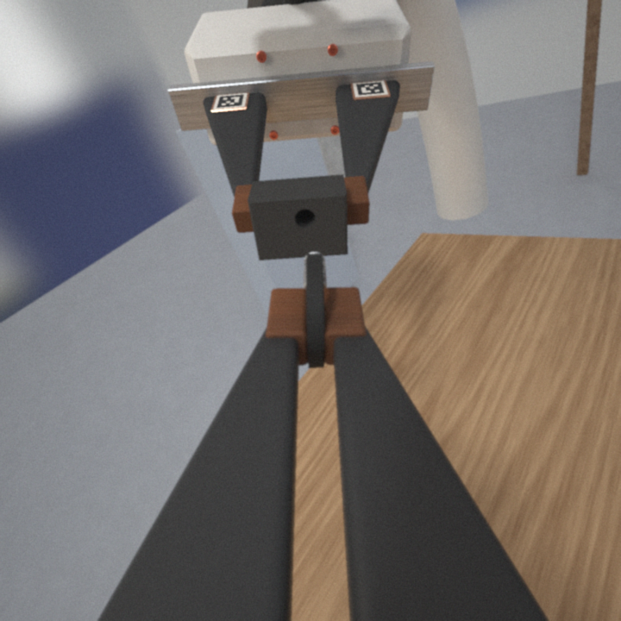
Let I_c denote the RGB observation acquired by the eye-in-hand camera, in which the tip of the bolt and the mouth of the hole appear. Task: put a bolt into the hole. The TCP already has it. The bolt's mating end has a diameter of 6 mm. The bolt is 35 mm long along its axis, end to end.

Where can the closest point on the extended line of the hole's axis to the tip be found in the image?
(304, 259)
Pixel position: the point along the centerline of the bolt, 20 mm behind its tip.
(315, 306)
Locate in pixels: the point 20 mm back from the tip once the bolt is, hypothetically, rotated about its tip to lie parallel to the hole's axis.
(315, 306)
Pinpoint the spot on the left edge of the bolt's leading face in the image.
(304, 260)
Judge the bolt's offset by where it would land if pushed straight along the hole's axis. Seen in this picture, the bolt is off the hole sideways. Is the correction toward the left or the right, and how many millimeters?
Toward the left, 3 mm
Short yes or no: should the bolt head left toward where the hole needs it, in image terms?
Yes
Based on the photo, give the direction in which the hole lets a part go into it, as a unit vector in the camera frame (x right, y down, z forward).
[0.00, -0.64, 0.77]
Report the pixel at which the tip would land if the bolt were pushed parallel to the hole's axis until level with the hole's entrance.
(314, 219)
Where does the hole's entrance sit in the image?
(305, 218)
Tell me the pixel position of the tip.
(314, 260)
